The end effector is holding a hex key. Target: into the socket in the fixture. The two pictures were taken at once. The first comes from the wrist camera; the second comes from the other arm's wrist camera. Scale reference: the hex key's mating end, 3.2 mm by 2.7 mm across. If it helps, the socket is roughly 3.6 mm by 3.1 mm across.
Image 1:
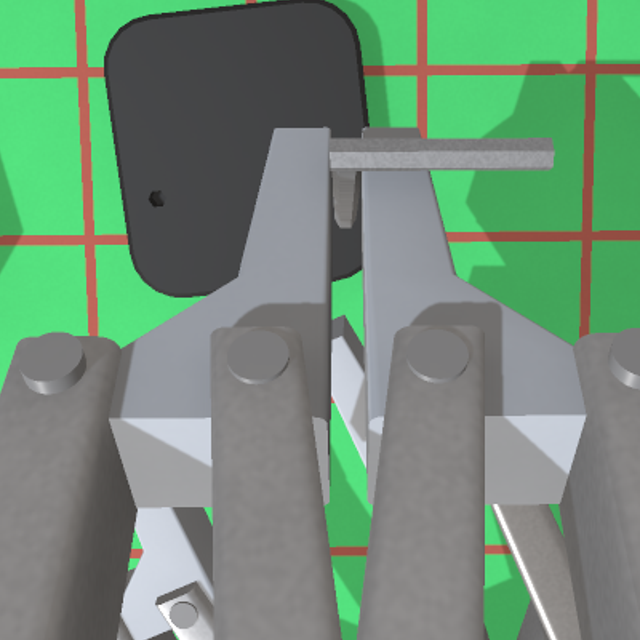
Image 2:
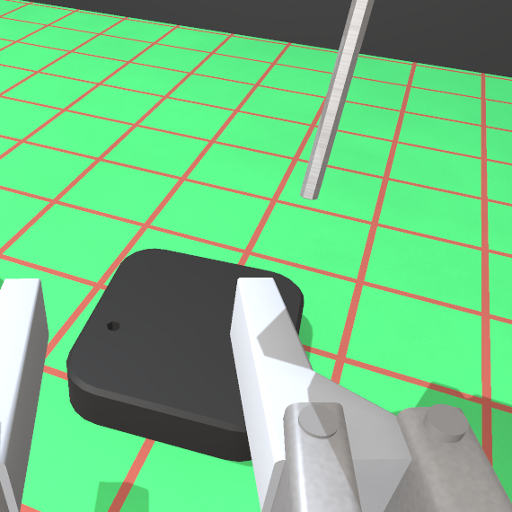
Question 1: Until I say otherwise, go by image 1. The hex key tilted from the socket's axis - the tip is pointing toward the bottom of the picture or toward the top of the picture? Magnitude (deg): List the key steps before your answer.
Tip at (345, 219)
50 mm back along its center line: (347, 162)
If it were straight, that would be at (344, 297)
The difference has a component of 132.6 px toward the top of the picture
At about 10.26 px/mm, that's 132.6 / 10.26 = 12.9 mm
Its back end leans asin(12.9 / 50) = 15° that way, so its tip points toward the bottom of the picture
So: 15° down
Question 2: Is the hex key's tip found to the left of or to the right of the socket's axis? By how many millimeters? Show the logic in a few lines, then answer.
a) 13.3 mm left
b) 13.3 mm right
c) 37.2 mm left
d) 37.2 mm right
Tip at (345, 219), socket at (157, 198)
Gap along the axis ≈ 43.8 mm
Pushed straight in, it lands at (345, 185)
Its miss has a component of 188.7 px right
Scale that way ≈ 5.07 px/mm
Offset = 188.7 / 5.07 = 37.2 mm
So: d
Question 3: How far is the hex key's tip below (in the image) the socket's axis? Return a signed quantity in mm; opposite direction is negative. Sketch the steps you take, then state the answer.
Tip at (345, 219), socket at (157, 198)
Gap along the axis ≈ 43.8 mm
Pushed straight in, it lands at (345, 185)
Its miss has a component of 12.9 px toward the top of the picture
Scale that way ≈ 5.03 px/mm
Offset = 12.9 / 5.03 = 2.6 mm
So: -2.6
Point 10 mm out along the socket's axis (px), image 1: (146, 205)
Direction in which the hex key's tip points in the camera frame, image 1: [-0.02, 0.14, 0.99]
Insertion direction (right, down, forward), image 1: [-0.01, -0.12, 0.99]
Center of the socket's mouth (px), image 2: (113, 326)
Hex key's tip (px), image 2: (308, 197)
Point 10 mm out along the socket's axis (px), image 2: (113, 294)
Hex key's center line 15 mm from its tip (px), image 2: (332, 109)
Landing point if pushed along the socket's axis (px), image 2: (266, 367)
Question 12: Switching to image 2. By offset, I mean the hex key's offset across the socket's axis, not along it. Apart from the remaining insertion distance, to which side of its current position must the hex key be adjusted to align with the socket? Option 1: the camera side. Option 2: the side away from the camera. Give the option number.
2
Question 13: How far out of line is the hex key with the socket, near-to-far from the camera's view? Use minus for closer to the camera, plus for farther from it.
-7.9 mm
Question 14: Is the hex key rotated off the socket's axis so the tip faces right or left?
Left
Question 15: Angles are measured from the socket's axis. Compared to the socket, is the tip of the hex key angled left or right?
Left.
